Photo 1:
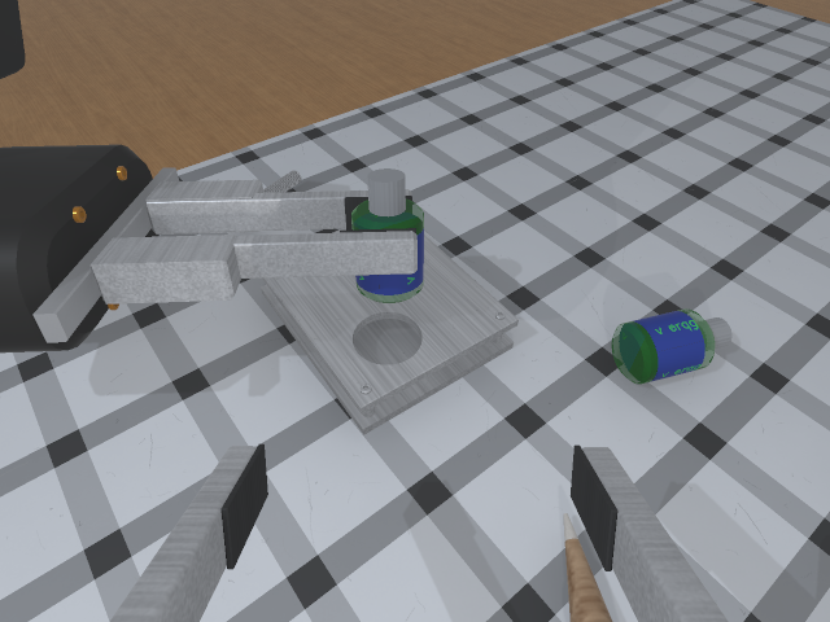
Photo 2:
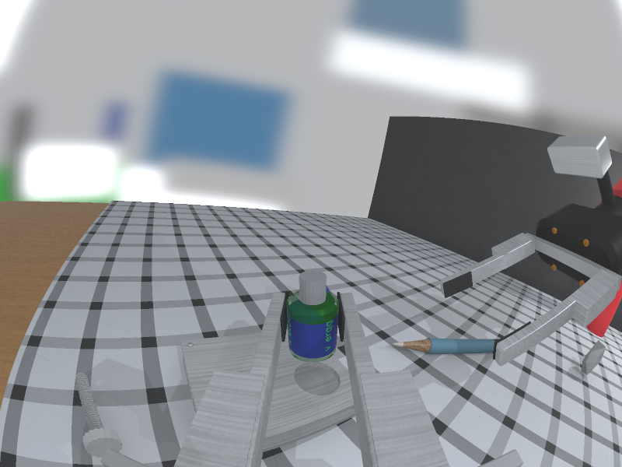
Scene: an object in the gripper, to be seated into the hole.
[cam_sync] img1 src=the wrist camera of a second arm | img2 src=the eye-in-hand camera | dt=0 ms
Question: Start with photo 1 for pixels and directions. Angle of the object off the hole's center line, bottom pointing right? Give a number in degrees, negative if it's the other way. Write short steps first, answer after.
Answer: Bottom at [390, 287]
30 mm back along its center line: [387, 214]
If it were straight, that would be at [388, 224]
The difference has a component of 0.0 px left
At about 2.92 px/mm, that's 0.0 / 2.92 = 0.0 mm
Its upper end leans asin(0.0 / 30) = 0° that way
Answer: 0

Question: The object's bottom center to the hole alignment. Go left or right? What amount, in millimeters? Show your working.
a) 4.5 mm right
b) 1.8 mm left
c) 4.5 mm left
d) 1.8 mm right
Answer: Bottom at [390, 287], hole at [387, 337]
Gap along the axis ≈ 20.5 mm
Pushed straight in, it lands at [391, 323]
Its miss has a component of 4.4 px right
Scale that way ≈ 2.5 px/mm
Offset = 4.4 / 2.5 = 1.8 mm
Answer: b

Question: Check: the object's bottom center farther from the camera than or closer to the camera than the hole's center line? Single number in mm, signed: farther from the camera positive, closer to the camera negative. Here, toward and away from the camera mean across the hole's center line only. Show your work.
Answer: Photo 1: bottom at [390, 287], hole at [387, 337]
Photo 2: bottom at [312, 349], hole at [317, 377]
Let g be the gap along the axis, d the offset away from photo 1's camera, and s the offset to the right in photo 1
s ≈ 1.8 mm
In photo 1 it looks 18.8 mm out along the axis: 0.65 g + 0.76 d = 18.8
In photo 2 it looks 14.2 mm out along the axis: 0.69 g - 0.18 d + 0.7 s = 14.2
Solving: g = 20.6 mm, d = 7.1 mm
Answer: 7.1

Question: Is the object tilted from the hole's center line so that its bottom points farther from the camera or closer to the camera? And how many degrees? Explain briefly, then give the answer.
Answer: Bottom at [390, 287]
30 mm back along its center line: [387, 214]
If it were straight, that would be at [388, 224]
The difference has a component of 10.8 px farther from the camera
At about 1.79 px/mm, that's 10.8 / 1.79 = 6.0 mm
Its upper end leans asin(6.0 / 30) = 12° that way, so its bottom points closer to the camera
Answer: 12 degrees closer
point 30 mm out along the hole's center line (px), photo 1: [385, 282]
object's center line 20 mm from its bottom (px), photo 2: [312, 319]
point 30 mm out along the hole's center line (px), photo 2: [329, 340]
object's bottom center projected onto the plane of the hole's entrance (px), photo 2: [305, 373]
